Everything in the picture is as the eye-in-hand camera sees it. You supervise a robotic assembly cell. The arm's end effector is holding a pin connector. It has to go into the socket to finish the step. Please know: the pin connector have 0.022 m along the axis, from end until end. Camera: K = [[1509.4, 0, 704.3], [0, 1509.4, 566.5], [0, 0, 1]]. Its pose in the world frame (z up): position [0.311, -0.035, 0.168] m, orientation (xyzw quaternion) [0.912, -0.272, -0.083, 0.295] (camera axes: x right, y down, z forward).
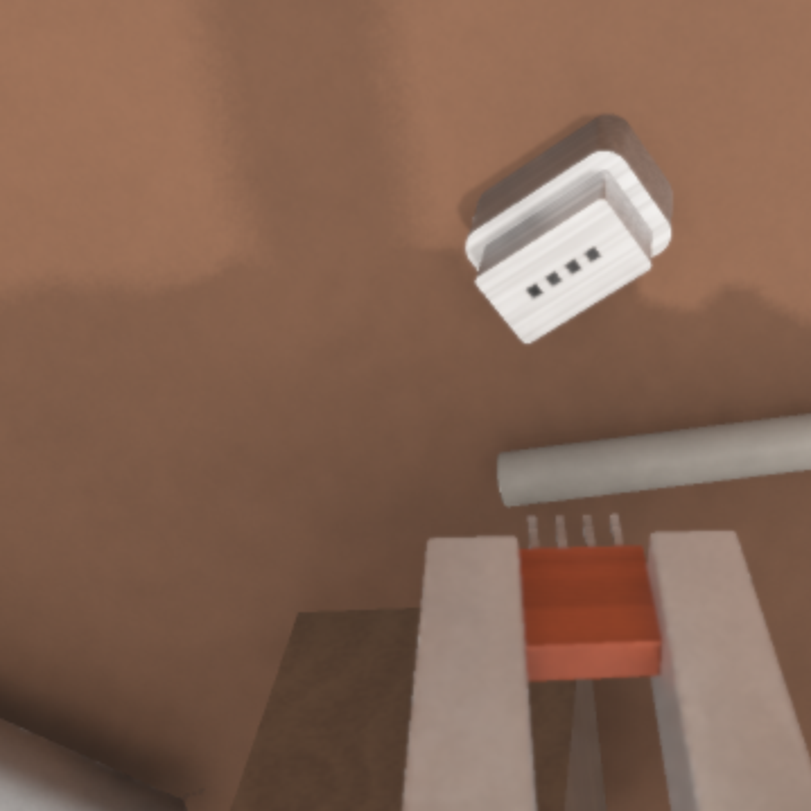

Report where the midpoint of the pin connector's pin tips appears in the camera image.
[572, 518]
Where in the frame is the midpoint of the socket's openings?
[563, 273]
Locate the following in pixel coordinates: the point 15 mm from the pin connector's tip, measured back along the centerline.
[586, 611]
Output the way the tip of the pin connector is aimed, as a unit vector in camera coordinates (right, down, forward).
[-0.15, -0.55, 0.82]
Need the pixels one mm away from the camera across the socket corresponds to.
8.7
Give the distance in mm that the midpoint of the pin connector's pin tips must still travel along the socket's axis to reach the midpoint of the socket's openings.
30.9 mm
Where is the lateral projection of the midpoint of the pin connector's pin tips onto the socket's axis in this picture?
[540, 422]
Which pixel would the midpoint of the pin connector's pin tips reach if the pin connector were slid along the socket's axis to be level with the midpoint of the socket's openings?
[590, 361]
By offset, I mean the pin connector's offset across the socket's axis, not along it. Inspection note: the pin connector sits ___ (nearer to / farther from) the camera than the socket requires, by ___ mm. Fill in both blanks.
Farther from, 9.9 mm
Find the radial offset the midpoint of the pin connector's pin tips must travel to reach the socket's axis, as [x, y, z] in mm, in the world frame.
[3.7, 10.0, 0.0]
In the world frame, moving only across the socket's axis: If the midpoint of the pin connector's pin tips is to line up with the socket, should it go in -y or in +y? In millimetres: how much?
10.0 mm +y
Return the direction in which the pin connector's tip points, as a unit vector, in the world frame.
[-0.13, 0.05, -0.99]
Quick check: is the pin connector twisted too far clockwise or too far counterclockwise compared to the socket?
clockwise
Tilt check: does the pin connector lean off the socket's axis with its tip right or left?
left
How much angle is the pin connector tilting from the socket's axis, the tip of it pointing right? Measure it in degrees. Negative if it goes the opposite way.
-7
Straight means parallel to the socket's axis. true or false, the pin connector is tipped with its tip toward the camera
false
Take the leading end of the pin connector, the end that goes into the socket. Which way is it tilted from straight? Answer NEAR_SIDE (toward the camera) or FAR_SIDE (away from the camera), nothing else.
FAR_SIDE
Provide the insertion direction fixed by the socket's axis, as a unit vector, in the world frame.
[0.00, 0.00, -1.00]
